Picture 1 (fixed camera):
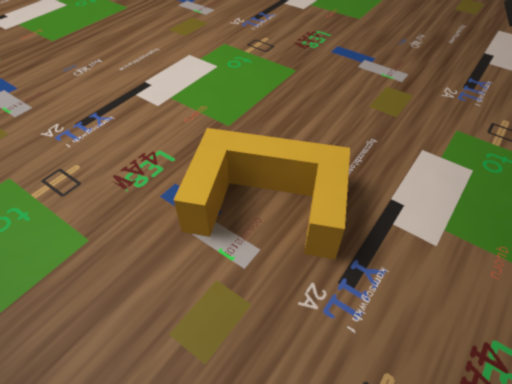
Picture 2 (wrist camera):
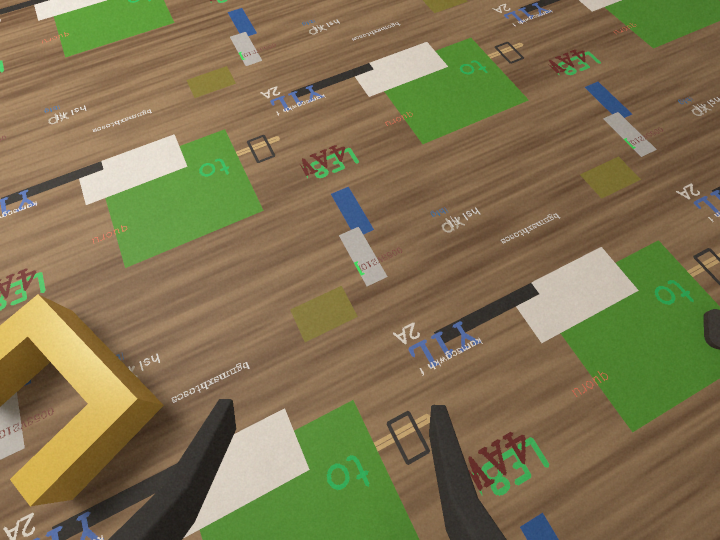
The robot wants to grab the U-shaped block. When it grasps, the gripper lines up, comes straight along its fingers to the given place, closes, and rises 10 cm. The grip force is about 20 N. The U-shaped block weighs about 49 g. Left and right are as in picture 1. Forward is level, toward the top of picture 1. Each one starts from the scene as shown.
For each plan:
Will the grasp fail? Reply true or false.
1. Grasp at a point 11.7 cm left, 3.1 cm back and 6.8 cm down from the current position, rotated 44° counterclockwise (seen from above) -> false
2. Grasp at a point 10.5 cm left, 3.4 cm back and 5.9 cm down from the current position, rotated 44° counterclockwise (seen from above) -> false
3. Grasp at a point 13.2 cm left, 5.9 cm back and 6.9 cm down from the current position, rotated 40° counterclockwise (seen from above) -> true
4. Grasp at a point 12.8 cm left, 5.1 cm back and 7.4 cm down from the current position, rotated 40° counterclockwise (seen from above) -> true
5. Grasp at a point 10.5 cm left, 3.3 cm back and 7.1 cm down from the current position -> false
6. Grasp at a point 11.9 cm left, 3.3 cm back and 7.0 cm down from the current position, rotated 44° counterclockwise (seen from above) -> false
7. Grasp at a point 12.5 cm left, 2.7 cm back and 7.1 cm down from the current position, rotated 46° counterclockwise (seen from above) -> false
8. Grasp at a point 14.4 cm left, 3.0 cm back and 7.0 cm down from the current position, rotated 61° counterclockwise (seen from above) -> false
